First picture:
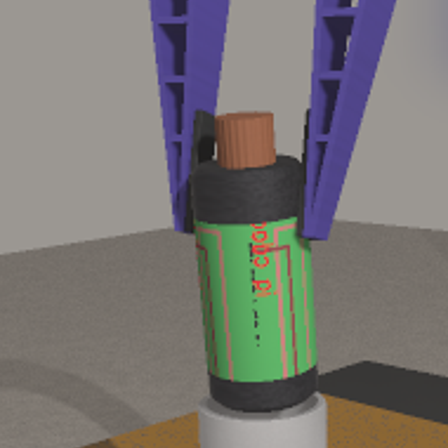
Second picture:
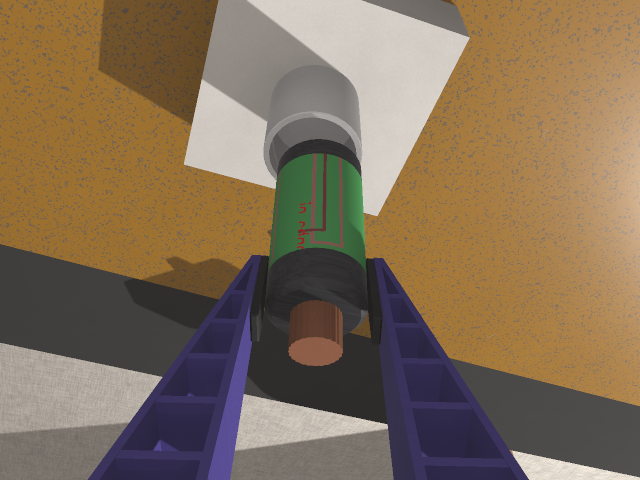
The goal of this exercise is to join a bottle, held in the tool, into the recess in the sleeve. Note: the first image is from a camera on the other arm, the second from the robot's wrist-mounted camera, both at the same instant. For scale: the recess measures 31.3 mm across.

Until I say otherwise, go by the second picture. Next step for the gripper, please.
Tilt the bottle's back end 5 degrees towards the camera, pivoting on its leading end. Shift the bottle 2.6 mm left and 3.3 mm towards the camera. Then slide it straight in.
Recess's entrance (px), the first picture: (262, 401)
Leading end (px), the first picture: (264, 394)
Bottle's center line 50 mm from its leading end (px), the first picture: (251, 215)
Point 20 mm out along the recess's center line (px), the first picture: (259, 331)
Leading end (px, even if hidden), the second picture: (319, 168)
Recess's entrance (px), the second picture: (312, 155)
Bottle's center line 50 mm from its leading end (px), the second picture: (317, 278)
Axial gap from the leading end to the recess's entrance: 3.1 mm
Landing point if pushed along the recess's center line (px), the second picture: (319, 163)
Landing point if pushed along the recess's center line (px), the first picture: (264, 405)
